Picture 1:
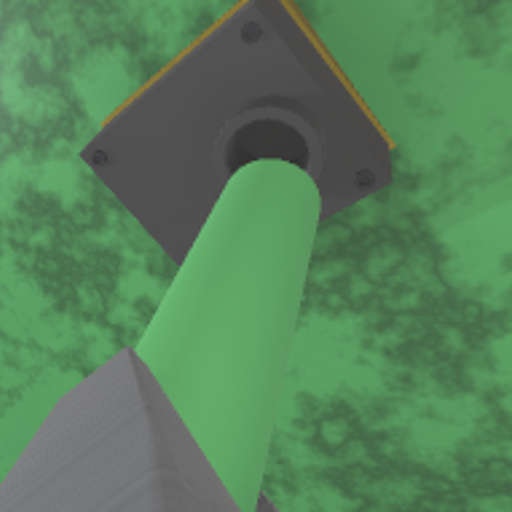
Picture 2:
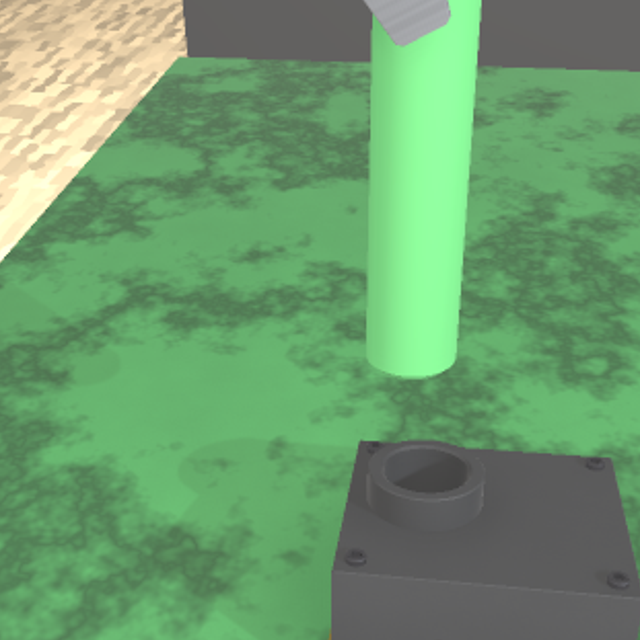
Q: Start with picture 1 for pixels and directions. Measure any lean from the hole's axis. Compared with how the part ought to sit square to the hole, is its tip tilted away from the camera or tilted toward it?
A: Away from the camera
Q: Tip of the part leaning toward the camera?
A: No
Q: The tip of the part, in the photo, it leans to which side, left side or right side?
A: right
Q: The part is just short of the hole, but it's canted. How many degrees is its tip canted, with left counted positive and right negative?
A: -3°
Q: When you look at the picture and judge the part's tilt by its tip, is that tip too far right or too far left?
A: The tip is too far right.
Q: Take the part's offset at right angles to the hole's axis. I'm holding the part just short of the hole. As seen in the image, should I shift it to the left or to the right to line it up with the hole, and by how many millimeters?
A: To the left, 4.1 mm
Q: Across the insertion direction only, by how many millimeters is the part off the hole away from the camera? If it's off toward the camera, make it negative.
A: -3.9 mm
